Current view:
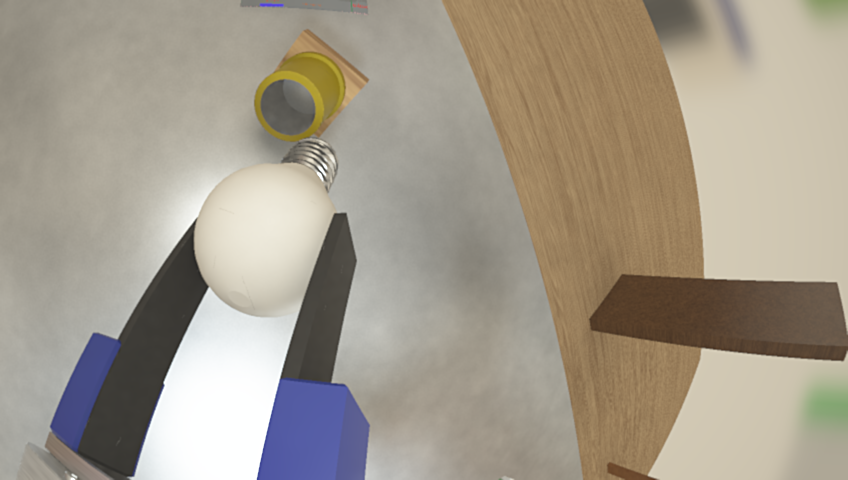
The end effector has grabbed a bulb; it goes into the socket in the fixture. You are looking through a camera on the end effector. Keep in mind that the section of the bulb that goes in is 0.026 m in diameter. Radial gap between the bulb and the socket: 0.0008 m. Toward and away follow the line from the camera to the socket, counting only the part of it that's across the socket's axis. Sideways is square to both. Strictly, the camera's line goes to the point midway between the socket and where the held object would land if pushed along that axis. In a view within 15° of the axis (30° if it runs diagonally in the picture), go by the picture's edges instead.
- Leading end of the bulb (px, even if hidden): (314, 160)
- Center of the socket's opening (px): (287, 108)
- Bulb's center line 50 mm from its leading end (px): (275, 227)
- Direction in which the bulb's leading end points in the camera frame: [0.01, -0.64, 0.77]
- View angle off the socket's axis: 32°
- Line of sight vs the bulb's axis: 33°
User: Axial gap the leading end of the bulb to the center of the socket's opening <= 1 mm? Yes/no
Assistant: Yes
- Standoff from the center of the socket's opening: 0.7 mm
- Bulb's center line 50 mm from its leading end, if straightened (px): (273, 231)
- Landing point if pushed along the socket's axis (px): (314, 160)
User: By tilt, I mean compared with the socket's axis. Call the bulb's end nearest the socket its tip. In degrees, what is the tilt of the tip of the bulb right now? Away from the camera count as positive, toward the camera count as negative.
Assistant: +3°
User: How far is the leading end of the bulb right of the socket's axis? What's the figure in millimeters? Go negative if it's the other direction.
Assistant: 25.8
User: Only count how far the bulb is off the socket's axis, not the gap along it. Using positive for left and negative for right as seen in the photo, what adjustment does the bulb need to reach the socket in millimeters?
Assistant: +25.8 mm
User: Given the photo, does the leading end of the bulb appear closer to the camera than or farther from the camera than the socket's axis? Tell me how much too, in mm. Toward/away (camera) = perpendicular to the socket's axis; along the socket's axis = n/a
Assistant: Farther, 12.7 mm
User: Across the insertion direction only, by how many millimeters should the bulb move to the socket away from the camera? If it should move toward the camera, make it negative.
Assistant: -12.7 mm
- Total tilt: 3°
